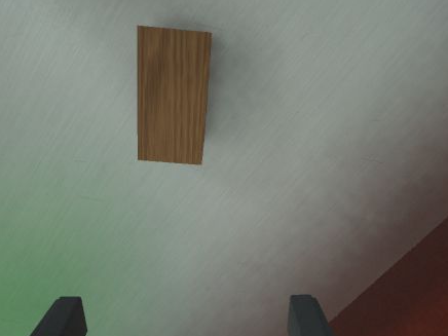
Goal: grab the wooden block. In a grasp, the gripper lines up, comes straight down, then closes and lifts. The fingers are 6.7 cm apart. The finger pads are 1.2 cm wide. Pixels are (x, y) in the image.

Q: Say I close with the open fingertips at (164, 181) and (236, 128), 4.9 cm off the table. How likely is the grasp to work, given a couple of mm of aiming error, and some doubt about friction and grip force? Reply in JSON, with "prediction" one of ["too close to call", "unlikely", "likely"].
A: {"prediction": "unlikely"}
